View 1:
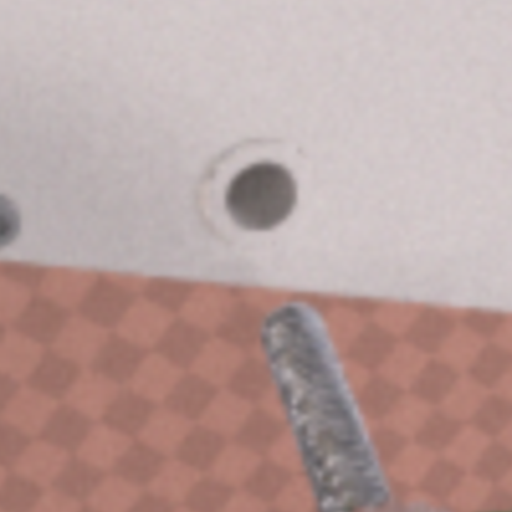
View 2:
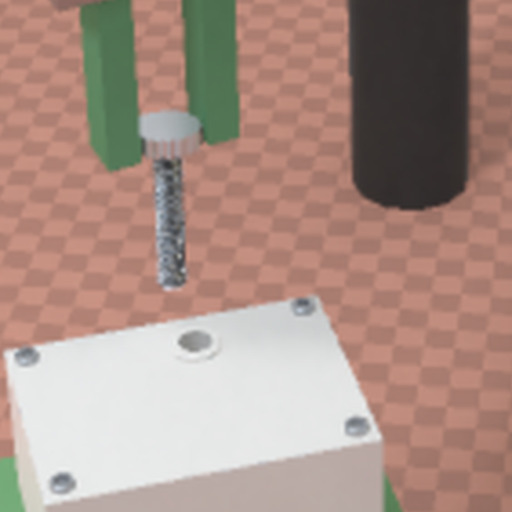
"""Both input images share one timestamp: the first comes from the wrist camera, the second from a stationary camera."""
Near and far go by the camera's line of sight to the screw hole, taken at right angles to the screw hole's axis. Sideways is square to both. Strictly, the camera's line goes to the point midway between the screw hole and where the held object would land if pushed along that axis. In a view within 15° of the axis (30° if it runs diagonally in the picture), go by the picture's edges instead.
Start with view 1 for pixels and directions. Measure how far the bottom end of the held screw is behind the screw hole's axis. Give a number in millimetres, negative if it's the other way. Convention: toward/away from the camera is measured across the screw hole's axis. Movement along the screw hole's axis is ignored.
10.6
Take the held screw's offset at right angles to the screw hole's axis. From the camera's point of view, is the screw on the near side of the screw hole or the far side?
The far side.
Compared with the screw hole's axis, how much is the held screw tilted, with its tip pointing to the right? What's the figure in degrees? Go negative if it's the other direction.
7
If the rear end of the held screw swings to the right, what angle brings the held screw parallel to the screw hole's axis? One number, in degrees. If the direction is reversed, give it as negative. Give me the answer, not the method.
7
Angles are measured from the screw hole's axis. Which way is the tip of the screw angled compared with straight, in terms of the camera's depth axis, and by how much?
Toward the camera, 3°
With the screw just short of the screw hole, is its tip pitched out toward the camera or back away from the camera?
Out toward the camera
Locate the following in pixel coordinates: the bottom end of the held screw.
[290, 328]
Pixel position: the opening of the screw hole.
[261, 196]
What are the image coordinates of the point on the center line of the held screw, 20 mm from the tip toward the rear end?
[328, 431]
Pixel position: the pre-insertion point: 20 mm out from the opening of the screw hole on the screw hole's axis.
[310, 268]
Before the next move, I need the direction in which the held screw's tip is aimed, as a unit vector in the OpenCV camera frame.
[-0.03, -0.49, 0.87]
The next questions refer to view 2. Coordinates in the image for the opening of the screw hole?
[195, 341]
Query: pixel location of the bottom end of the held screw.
[172, 283]
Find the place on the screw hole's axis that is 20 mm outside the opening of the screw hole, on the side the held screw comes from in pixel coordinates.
[191, 282]
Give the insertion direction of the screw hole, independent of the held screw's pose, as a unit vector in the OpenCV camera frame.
[0.02, 0.85, 0.52]
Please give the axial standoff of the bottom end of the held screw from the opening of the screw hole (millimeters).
12.1
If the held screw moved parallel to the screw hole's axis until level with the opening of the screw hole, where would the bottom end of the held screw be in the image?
[174, 318]
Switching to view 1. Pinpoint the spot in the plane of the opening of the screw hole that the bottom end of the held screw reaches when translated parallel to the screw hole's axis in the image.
[263, 283]
